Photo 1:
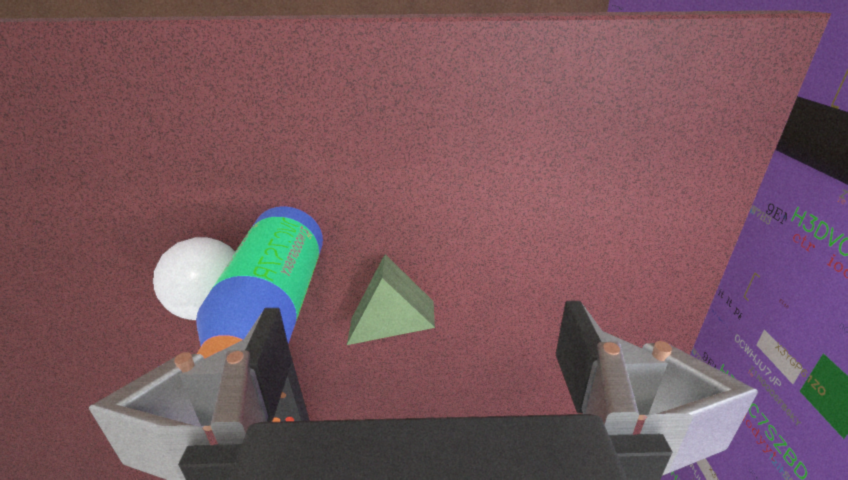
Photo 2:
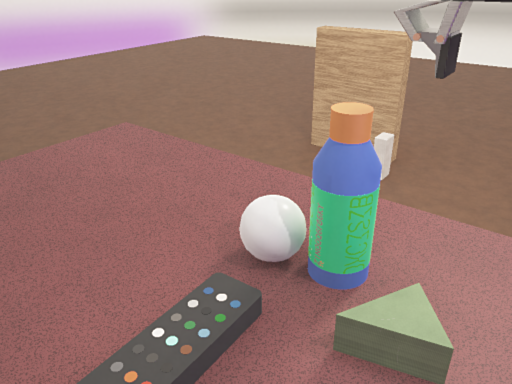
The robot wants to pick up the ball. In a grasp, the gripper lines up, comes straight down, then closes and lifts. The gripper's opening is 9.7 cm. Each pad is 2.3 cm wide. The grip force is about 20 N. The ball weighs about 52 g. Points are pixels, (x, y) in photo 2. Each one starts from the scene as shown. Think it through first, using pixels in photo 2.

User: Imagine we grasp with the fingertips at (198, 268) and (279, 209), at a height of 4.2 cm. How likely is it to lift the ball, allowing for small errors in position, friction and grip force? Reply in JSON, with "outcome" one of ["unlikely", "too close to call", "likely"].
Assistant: Way in: a finger hits the ball at (278, 196).
Answer: {"outcome": "unlikely"}

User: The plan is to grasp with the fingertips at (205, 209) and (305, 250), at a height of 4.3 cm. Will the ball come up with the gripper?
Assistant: Way in: clear.
The fingers overlap it by 0.5 cm from their tips.
They meet a corner or a slope.
That's too steep for friction to hold.
Answer: No
